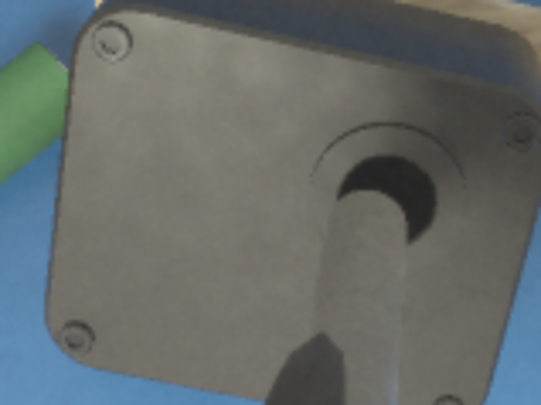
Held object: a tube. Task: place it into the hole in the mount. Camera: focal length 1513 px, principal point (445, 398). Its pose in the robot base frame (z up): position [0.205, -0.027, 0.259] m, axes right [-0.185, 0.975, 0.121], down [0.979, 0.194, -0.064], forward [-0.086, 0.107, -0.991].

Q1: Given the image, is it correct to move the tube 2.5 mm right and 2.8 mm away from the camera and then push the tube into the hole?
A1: Not yet. That move goes the wrong way. Shift the tube 2.5 mm right and 2.8 mm towards the camera. Then push it straight in.
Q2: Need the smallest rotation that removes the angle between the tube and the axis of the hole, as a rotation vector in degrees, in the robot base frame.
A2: [0, 0, 0]
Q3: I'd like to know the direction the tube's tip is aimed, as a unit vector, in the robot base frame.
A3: [-0.55, 0.00, -0.84]
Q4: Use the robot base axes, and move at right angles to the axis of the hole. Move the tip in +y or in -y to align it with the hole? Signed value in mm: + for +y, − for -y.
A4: 2.2
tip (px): (366, 228)
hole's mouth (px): (387, 202)
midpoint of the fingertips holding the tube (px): (360, 395)
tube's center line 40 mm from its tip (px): (351, 360)
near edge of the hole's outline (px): (392, 157)
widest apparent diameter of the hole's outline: 95 px
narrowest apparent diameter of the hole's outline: 89 px
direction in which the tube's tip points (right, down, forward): [0.00, -0.48, 0.88]
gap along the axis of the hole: 3.1 mm
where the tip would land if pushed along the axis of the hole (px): (367, 219)
